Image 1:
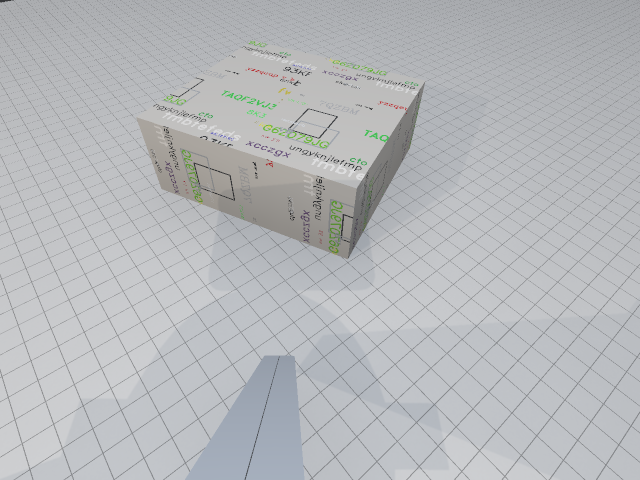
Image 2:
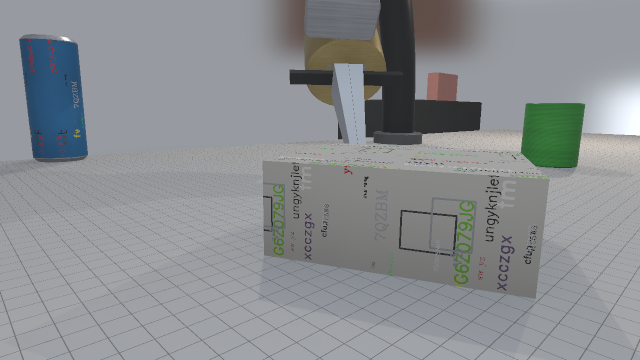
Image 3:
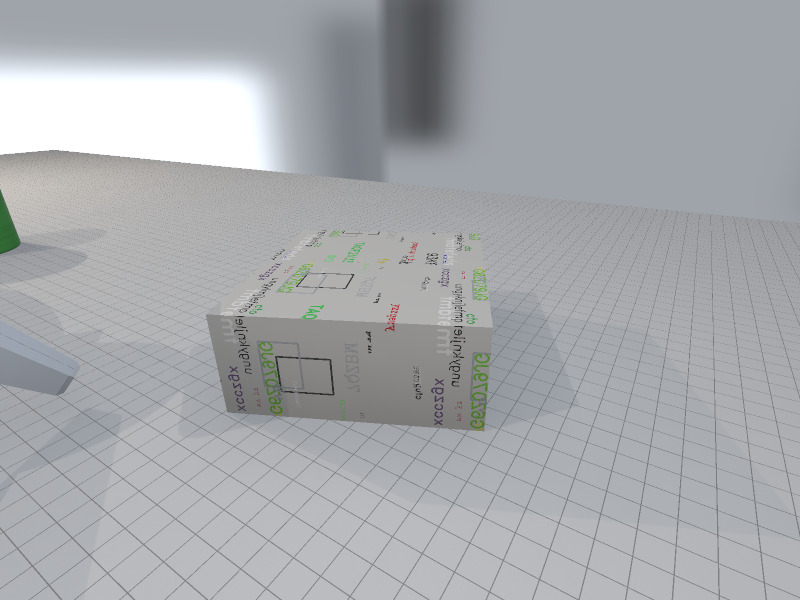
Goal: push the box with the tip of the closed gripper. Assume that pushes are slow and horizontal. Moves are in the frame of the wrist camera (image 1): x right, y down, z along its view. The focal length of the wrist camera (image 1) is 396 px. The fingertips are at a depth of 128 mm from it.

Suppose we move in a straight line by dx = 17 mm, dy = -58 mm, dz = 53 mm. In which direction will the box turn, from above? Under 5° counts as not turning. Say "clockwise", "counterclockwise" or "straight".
counterclockwise

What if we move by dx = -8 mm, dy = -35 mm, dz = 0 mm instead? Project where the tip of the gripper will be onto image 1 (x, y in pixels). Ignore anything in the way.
(254, 259)
